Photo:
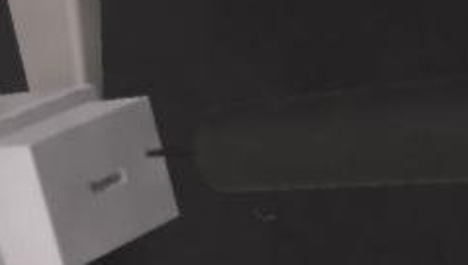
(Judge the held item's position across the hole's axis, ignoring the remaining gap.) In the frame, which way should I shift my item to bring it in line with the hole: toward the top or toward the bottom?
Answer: bottom
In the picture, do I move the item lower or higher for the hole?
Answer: Move it lower in the picture.
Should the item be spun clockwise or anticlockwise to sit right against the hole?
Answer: anticlockwise
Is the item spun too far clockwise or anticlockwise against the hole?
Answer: clockwise
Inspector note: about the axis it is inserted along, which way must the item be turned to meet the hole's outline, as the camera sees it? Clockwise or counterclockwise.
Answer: counterclockwise
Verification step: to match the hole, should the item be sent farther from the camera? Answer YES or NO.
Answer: NO
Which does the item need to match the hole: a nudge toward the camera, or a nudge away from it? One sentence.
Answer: It needs a nudge toward the camera.
